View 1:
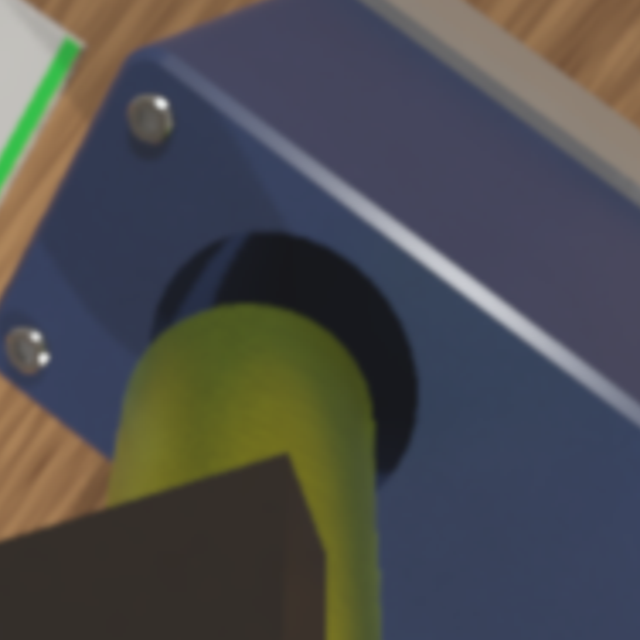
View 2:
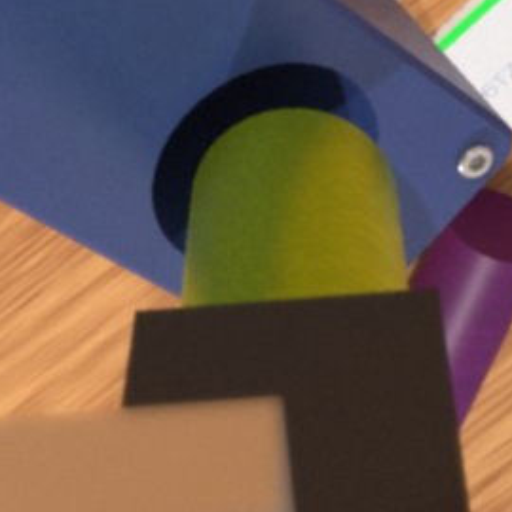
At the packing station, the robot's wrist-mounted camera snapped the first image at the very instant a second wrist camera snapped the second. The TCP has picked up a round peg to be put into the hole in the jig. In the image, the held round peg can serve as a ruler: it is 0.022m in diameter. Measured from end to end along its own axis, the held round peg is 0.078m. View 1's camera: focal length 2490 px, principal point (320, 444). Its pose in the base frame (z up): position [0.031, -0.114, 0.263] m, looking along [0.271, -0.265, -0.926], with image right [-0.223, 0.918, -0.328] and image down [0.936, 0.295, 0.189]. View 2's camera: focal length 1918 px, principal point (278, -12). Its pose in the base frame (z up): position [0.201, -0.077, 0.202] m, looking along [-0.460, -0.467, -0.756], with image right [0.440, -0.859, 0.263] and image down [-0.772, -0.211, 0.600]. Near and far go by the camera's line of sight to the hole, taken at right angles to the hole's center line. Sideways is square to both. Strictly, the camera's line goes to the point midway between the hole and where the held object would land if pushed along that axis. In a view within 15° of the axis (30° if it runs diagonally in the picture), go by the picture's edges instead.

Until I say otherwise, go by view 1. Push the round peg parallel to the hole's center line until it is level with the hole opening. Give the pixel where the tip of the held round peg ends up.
(288, 391)
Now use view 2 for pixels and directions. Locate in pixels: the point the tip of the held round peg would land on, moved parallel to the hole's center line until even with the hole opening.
(264, 157)
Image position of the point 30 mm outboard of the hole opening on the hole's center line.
(383, 336)
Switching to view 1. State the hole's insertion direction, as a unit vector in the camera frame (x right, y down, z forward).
[0.41, -0.32, 0.85]
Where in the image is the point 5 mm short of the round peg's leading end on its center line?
(245, 445)
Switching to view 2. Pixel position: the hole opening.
(267, 168)
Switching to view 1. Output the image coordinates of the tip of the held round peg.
(247, 421)
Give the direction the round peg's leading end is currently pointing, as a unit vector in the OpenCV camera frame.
[0.00, -0.42, 0.91]
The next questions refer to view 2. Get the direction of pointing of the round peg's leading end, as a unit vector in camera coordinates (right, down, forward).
[0.01, -0.36, 0.93]
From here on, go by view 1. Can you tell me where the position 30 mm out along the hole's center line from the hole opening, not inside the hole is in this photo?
(121, 487)
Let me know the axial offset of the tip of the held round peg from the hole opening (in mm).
9
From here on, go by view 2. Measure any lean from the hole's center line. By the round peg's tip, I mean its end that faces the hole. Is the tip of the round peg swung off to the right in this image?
Yes.
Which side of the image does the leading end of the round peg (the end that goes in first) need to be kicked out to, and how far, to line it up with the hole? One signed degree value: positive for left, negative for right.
15°
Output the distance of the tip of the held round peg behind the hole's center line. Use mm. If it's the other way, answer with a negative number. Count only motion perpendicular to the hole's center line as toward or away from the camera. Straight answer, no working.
-2
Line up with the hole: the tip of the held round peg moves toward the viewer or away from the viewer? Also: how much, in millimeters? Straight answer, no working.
2 mm away
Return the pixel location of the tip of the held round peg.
(294, 202)
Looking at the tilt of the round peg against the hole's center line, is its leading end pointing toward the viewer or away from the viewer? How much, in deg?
20° away
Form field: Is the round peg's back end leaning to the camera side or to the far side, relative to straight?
The back end leans 20° to the camera side.
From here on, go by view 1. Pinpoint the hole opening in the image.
(281, 376)
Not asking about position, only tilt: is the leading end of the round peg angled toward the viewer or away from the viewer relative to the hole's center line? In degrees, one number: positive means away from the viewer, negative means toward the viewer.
17
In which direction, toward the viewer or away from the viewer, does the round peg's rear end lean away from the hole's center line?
Toward
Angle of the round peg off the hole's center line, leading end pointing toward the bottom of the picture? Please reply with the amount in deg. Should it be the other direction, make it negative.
-18
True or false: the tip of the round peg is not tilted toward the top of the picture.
False
